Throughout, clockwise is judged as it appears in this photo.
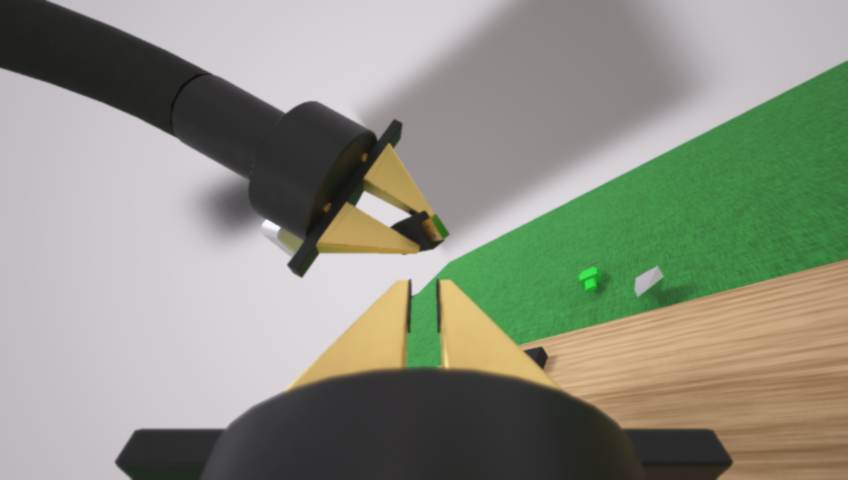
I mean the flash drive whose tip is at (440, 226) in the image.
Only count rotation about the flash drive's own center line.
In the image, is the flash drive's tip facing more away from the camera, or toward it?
Toward
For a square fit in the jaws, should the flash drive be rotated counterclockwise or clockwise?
Counterclockwise
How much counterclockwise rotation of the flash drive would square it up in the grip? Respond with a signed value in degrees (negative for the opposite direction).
20
